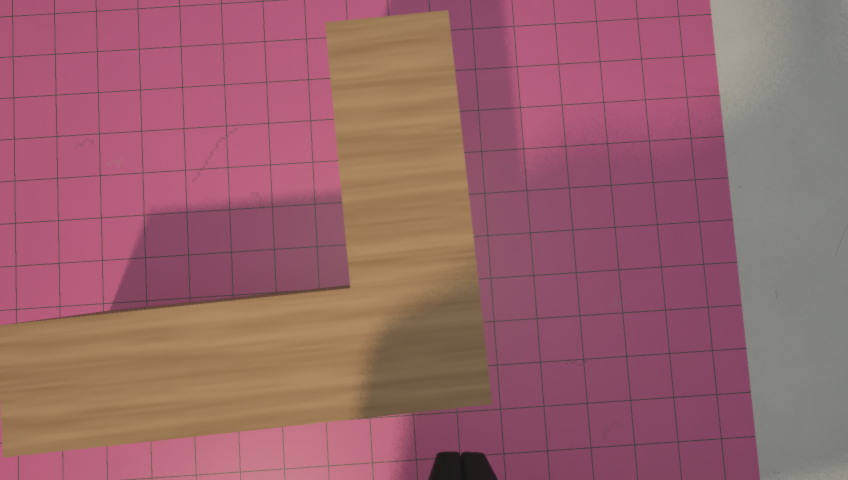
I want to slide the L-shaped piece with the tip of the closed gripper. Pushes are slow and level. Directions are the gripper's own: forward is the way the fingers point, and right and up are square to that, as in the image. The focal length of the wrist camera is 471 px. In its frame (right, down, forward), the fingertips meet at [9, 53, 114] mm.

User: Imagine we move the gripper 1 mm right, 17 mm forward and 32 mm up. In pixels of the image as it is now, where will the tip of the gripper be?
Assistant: [465, 307]

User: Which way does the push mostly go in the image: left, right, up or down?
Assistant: up

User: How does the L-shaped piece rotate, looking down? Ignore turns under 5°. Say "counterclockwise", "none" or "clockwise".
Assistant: counterclockwise

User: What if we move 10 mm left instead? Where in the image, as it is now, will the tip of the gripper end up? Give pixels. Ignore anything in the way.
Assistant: [419, 460]

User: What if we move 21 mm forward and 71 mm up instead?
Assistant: [468, 150]

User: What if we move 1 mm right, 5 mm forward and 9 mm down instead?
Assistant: [461, 468]

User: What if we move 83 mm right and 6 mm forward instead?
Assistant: [784, 445]

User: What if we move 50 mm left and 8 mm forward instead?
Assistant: [262, 431]
